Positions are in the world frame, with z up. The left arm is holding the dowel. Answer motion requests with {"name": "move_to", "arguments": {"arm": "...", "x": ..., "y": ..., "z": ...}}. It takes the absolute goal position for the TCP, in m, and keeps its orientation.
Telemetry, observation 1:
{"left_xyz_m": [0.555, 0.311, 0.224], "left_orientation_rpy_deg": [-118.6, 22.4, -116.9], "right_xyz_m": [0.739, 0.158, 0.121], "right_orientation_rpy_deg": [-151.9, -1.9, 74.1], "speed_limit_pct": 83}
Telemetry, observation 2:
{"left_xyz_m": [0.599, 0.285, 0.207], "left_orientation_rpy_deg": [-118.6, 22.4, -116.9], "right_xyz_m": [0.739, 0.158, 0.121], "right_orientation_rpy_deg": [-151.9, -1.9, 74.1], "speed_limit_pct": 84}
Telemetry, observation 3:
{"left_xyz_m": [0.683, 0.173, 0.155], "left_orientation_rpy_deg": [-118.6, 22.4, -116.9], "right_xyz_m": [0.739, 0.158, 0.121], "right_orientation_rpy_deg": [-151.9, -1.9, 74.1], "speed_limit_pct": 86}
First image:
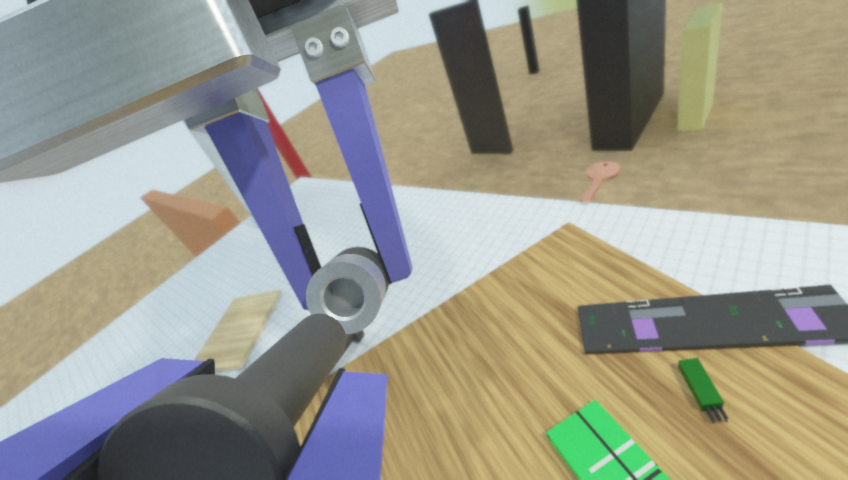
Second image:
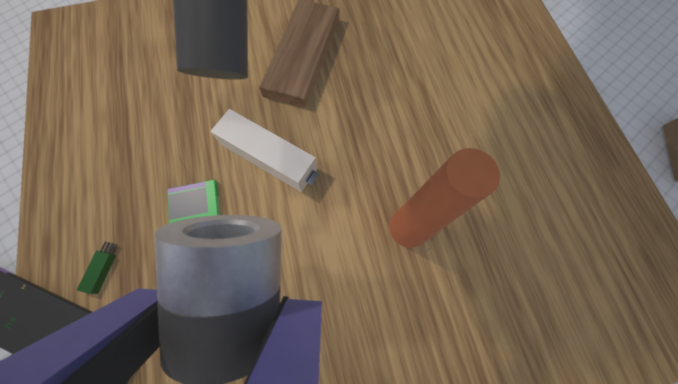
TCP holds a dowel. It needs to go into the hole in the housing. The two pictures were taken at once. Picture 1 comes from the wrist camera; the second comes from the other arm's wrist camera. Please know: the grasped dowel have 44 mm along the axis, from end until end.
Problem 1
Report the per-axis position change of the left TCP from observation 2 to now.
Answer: [0.084, -0.112, -0.052]
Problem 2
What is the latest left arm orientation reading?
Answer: [-118.6, 22.4, -116.9]
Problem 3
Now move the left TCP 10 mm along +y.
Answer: {"name": "move_to", "arguments": {"arm": "left", "x": 0.683, "y": 0.183, "z": 0.155}}
